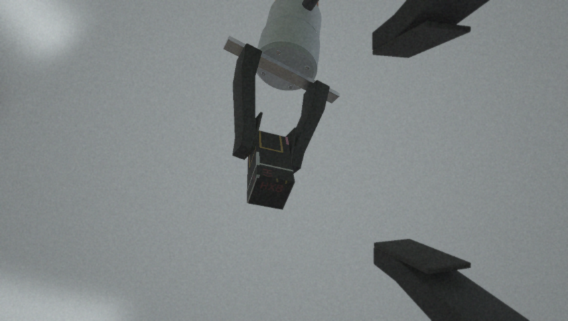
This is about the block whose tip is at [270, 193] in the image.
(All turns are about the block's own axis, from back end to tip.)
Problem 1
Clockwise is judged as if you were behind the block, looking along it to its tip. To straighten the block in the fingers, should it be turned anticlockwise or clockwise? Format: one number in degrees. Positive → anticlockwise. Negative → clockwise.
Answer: 11
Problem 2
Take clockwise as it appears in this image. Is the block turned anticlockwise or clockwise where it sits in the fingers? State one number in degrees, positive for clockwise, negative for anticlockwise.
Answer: -11
